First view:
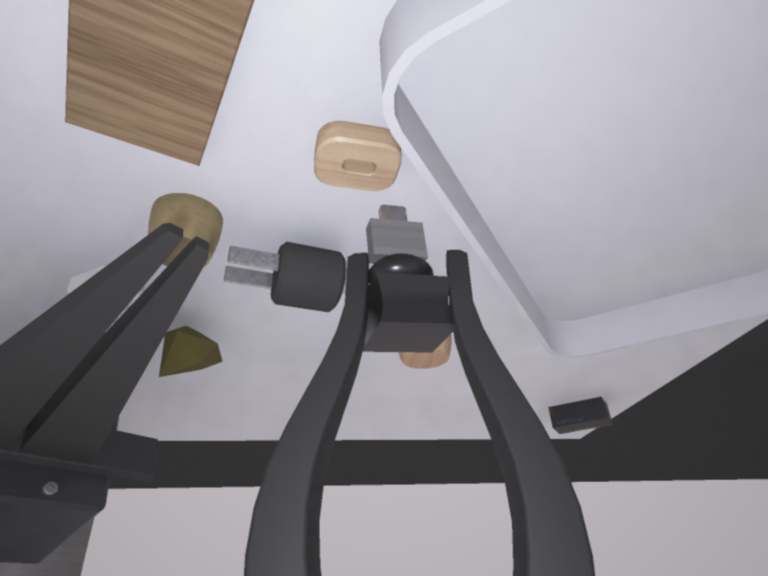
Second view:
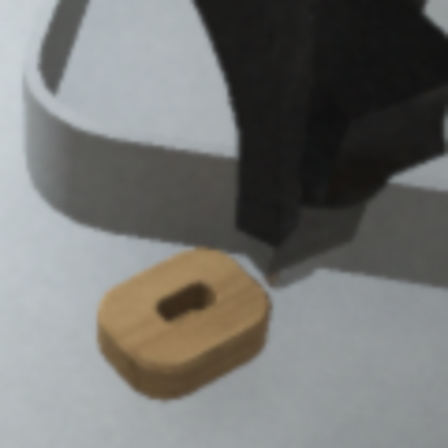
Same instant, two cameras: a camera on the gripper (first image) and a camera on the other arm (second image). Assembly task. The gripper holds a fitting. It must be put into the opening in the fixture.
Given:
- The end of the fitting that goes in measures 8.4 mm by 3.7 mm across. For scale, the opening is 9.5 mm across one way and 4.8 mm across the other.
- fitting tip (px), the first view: (392,208)
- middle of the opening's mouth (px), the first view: (359,167)
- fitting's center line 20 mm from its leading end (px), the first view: (399,266)
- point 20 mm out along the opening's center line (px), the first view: (360,220)
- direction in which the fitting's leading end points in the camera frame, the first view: [-0.09, -0.89, 0.45]
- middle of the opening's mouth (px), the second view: (187,302)
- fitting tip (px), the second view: (288,274)
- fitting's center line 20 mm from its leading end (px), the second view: (322,175)
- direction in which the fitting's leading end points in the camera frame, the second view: [-0.12, 0.59, 0.80]
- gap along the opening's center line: 6.6 mm
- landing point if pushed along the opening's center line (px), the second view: (283,304)
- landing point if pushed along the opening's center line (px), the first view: (391,192)
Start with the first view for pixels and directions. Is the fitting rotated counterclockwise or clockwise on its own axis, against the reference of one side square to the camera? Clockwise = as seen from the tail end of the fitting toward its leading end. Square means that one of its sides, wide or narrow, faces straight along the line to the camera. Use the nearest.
clockwise
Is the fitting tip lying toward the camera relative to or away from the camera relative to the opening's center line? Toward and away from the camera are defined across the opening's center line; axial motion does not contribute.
away
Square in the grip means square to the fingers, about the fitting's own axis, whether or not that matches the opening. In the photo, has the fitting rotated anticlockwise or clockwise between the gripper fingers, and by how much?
It has rotated 19° clockwise between the fingers.
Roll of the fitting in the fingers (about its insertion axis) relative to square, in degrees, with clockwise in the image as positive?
19°
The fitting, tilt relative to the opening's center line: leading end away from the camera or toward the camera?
toward
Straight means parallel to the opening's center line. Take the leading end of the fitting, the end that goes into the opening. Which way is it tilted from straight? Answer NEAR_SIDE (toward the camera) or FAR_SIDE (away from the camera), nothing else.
NEAR_SIDE
